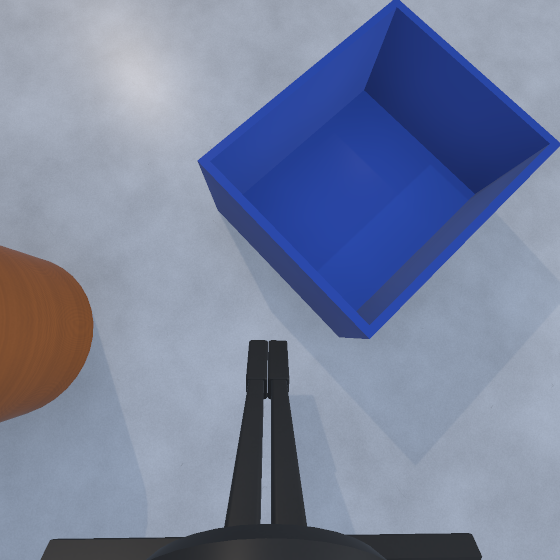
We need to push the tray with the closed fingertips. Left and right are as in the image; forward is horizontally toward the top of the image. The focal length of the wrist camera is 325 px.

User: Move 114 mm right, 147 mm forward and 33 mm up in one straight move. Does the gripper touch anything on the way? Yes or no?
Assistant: Yes

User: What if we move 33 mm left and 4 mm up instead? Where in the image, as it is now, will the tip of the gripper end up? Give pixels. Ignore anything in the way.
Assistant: (200, 350)

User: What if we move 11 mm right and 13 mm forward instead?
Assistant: (290, 323)
